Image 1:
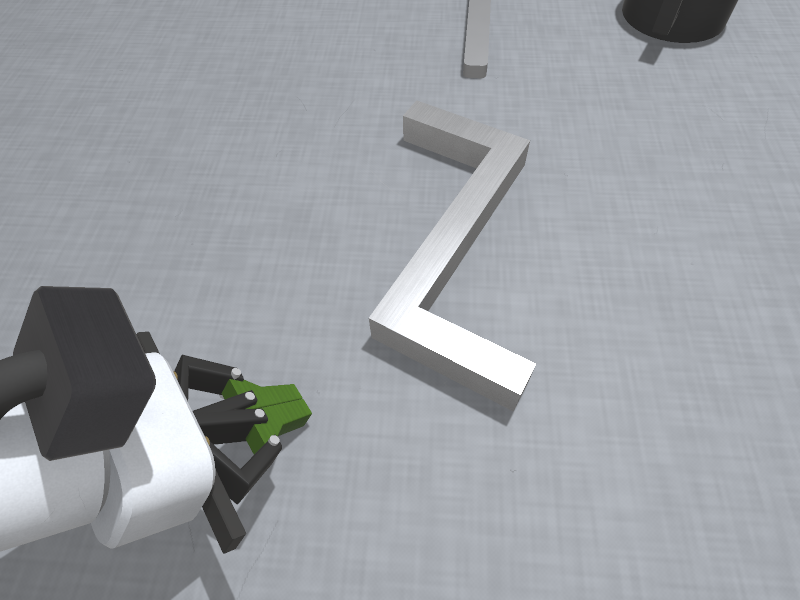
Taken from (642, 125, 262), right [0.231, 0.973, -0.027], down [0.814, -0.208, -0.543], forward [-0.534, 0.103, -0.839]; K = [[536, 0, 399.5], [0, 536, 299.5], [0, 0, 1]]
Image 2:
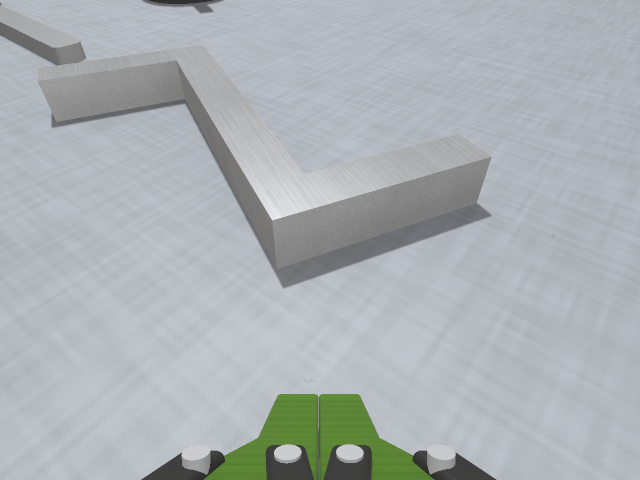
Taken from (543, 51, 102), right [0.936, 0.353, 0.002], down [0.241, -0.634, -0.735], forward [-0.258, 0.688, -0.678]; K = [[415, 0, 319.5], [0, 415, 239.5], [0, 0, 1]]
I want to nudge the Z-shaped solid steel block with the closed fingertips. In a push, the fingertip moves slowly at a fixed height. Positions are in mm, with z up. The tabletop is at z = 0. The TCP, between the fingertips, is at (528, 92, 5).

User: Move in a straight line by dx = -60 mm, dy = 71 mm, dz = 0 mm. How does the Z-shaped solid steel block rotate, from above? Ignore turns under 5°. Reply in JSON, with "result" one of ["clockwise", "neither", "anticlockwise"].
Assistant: {"result": "neither"}

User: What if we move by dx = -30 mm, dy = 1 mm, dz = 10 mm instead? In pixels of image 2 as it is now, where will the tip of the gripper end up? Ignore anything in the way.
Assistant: (203, 350)

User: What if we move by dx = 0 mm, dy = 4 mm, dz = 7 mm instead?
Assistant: (327, 386)
